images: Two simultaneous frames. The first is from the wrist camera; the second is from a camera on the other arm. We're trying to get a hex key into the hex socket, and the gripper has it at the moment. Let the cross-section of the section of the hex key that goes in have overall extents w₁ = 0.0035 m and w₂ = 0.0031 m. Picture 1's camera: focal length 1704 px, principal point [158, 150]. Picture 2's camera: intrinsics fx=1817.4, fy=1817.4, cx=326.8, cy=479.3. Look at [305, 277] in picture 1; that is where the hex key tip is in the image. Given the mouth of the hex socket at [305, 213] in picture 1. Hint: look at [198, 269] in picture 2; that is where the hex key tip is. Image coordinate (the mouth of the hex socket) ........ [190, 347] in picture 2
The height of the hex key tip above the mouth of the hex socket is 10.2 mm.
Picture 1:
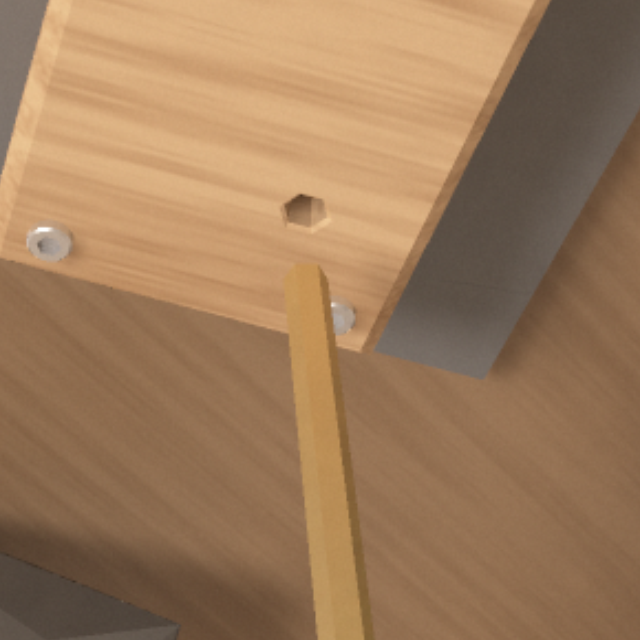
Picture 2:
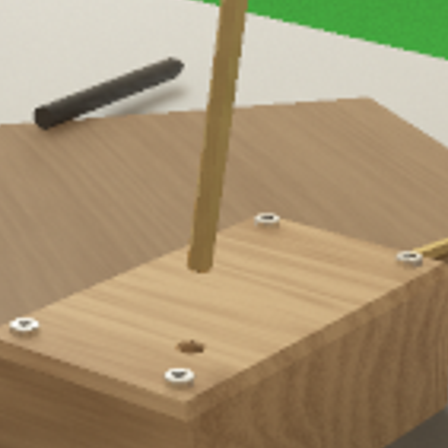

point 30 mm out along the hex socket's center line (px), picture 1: [294, 487]
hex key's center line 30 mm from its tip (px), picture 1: [338, 567]
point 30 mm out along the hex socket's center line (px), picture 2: [193, 125]
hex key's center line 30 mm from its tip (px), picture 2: [229, 40]
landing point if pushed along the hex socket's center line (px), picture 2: [197, 341]
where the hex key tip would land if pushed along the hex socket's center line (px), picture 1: [308, 194]
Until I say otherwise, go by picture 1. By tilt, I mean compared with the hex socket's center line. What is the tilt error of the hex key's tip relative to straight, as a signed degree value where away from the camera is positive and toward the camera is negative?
+3.9°
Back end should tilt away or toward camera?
away
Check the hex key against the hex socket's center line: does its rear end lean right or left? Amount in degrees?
right, 5.5 degrees
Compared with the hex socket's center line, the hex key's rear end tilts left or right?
right
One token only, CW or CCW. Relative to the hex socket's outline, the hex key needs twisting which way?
CW
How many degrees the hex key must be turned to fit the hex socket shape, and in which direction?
15.3° clockwise
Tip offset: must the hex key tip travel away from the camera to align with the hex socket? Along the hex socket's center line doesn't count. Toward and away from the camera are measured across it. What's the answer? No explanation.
yes
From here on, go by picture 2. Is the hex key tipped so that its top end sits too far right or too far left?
right
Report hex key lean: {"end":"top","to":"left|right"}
{"end":"top","to":"right"}
